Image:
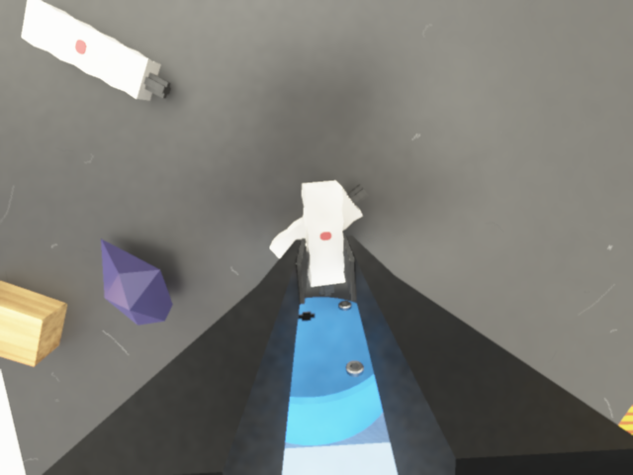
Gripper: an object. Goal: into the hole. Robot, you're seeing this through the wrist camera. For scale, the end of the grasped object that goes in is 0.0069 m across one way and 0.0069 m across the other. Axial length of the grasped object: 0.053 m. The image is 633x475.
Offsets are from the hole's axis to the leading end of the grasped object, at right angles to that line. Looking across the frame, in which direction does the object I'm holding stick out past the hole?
To the right.

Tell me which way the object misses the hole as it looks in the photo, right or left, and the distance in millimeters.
Right, 11 millimeters

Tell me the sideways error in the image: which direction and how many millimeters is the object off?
Right, 11 mm

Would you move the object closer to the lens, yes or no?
Yes

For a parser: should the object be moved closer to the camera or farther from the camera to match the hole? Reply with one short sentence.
It should be moved closer to the camera.

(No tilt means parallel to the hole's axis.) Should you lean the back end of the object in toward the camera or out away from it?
away

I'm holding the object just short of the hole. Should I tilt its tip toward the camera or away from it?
Toward the camera.

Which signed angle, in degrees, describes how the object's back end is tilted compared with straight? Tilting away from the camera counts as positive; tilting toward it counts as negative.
-3°
